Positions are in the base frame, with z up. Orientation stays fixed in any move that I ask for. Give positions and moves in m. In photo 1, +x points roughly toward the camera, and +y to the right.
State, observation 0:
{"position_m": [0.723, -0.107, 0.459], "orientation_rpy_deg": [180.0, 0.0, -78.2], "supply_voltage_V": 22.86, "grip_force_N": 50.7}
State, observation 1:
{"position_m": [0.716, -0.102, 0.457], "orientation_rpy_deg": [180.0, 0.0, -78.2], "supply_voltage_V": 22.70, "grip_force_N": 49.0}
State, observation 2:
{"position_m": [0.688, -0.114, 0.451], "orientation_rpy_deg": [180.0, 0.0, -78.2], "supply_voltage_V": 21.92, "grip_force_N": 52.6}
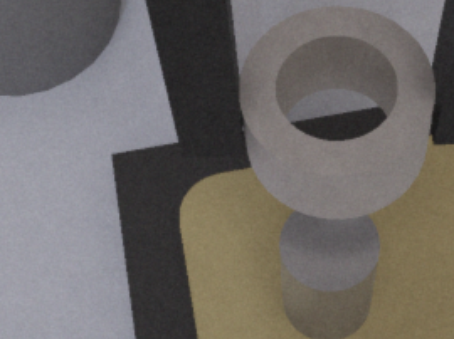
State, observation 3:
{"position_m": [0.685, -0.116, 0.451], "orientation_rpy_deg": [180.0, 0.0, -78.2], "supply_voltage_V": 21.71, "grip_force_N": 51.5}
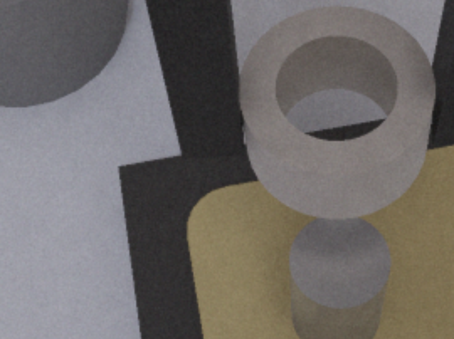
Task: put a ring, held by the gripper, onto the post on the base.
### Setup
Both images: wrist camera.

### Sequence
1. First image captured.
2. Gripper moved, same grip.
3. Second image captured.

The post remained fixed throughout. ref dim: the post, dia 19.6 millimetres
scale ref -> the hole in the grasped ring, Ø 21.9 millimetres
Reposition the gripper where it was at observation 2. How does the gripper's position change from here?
[0.003, 0.002, 0.000]
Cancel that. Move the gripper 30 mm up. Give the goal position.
[0.685, -0.116, 0.481]
